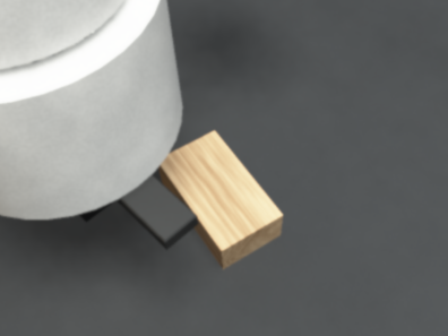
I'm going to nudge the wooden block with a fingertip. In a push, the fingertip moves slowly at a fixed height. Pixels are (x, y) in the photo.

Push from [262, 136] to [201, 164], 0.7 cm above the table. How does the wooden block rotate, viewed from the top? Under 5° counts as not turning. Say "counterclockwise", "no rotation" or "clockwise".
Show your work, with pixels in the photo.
In the photo, it goes mostly left.
The center of mass is at [218, 197].
The push's line passes above the center of mass.
Pushing left, above the center of mass, turns it counterclockwise.
Answer: counterclockwise
